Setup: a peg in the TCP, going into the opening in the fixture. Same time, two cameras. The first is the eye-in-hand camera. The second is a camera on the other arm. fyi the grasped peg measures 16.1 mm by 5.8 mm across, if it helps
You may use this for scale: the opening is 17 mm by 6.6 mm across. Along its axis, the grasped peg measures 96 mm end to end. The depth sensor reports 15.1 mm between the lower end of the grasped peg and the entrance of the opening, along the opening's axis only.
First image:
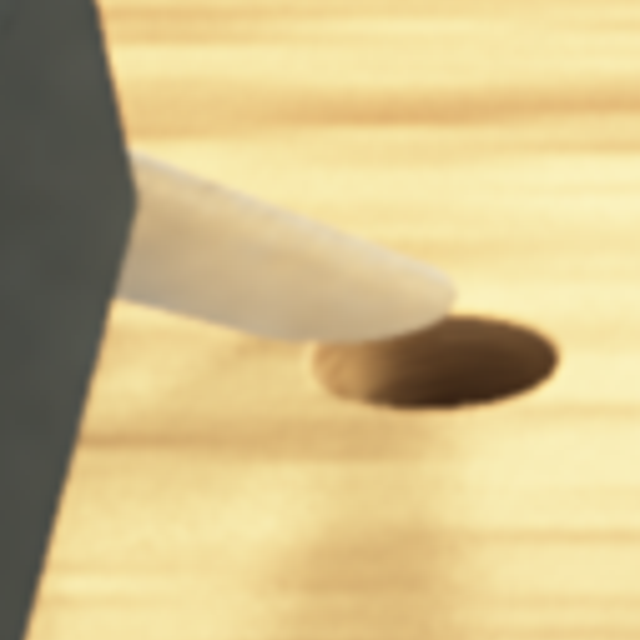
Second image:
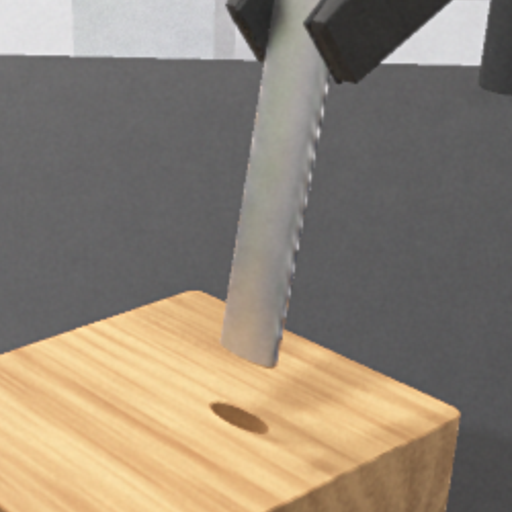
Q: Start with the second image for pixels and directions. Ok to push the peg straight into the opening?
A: Not yet. Swing the peg's back end 7° left and 6° closer to the camera, pivoting on its tip. Shift the peg 1.1 mm left and 1.3 mm farther from the camera. Then slide it straight in.
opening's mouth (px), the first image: [432, 360]
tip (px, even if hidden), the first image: [333, 297]
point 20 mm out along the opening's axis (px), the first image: [335, 276]
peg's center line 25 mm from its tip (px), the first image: [166, 244]
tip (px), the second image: [247, 356]
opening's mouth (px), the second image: [239, 416]
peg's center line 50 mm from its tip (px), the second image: [289, 109]
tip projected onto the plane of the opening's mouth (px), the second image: [244, 420]
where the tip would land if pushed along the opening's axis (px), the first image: [406, 358]
